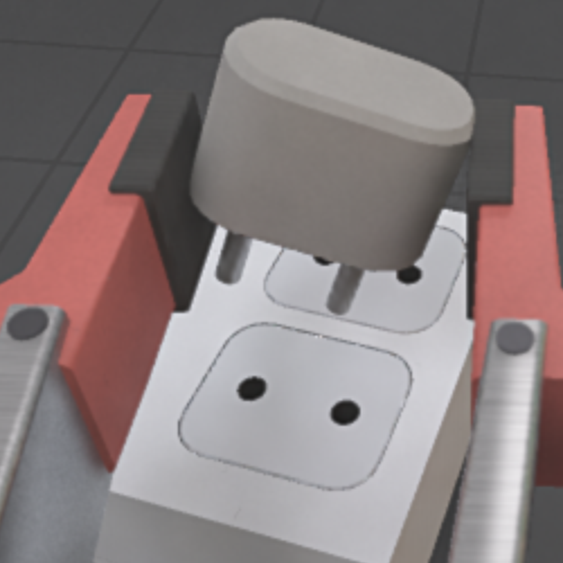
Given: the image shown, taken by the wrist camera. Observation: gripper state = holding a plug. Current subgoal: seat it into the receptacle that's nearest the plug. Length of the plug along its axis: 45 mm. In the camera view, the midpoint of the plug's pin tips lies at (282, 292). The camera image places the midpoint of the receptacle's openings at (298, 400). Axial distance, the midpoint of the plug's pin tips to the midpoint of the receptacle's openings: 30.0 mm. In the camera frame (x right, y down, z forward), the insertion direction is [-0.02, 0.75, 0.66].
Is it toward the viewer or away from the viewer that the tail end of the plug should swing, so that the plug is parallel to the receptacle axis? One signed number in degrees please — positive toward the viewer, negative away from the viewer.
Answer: 2
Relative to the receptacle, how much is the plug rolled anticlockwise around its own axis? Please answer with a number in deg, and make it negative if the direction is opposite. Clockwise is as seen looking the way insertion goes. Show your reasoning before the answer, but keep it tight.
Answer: Across its leading end, its midline runs from (214, 274) to (348, 311)
Matched to the receptacle, that would run from (220, 263) to (344, 321)
So it's rolled about 14° anticlockwise
Answer: 14
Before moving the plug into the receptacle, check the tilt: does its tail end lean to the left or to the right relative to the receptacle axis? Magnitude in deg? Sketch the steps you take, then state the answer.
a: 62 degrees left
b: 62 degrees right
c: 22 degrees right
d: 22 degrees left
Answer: Leading end at (282, 292)
30 mm back along its center line: (331, 154)
If it were straight, that would be at (257, 160)
The difference has a component of 74.1 px to the right
At about 6.73 px/mm, that's 74.1 / 6.73 = 11.0 mm
Its tail end leans asin(11.0 / 30) = 22° that way, so its leading end points to the left
Answer: c
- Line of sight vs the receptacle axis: 36 degrees
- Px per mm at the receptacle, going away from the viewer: 4.4
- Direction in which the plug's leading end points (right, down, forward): [-0.36, 0.78, 0.51]
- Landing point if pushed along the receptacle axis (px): (302, 397)
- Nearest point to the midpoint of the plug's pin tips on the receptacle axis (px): (277, 296)
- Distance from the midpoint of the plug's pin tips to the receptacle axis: 1.1 mm
